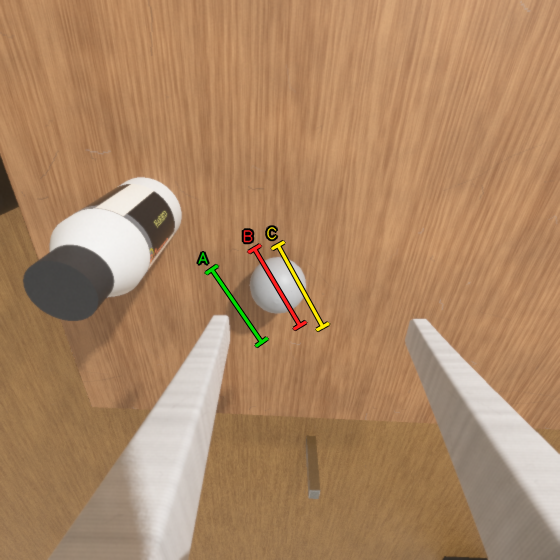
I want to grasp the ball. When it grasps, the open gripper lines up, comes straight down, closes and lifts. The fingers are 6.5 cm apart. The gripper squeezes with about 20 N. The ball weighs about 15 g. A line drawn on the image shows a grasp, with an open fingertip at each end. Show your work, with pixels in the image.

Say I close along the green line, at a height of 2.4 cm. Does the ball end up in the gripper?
Open fingertips: (211, 269) and (261, 342)
Way in: clear.
Between the pads: nothing. They close 0.7 cm to the side of it.
Answer: No.
